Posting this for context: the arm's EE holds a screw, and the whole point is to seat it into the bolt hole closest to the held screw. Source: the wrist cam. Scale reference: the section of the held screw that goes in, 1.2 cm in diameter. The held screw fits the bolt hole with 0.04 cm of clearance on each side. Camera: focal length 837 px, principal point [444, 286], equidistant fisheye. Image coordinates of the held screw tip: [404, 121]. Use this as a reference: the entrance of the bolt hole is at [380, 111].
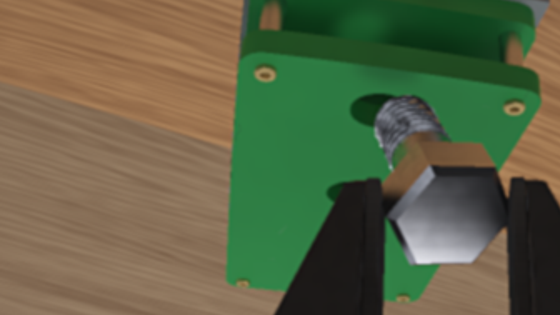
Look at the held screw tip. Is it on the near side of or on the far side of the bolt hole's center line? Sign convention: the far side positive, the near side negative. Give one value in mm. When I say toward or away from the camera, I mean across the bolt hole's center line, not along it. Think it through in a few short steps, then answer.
Tip at [404, 121], bolt hole at [380, 111]
Gap along the axis ≈ 9.6 mm
Pushed straight in, it lands at [405, 80]
Its miss has a component of 31.1 px to the near side
Scale that way ≈ 2.87 px/mm
Offset = 31.1 / 2.87 = 10.8 mm
Answer: -10.8
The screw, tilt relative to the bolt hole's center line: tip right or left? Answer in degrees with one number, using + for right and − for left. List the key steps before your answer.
Tip at [404, 121]
30 mm back along its center line: [447, 206]
If it were straight, that would be at [401, 265]
The difference has a component of 41.6 px right
At about 5.97 px/mm, that's 41.6 / 5.97 = 7.0 mm
Its rear end leans asin(7.0 / 30) = 13° that way, so its tip points left
Answer: -13
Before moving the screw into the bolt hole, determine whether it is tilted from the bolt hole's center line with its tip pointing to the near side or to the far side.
Far side
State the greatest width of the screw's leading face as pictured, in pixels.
60 px
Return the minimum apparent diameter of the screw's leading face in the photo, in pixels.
51 px
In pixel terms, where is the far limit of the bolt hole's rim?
[379, 127]
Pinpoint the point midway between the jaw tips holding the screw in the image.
[445, 195]
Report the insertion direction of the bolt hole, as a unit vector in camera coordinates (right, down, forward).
[0.00, -0.92, 0.38]
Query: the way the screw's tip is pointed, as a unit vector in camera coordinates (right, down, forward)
[-0.27, -0.62, 0.74]
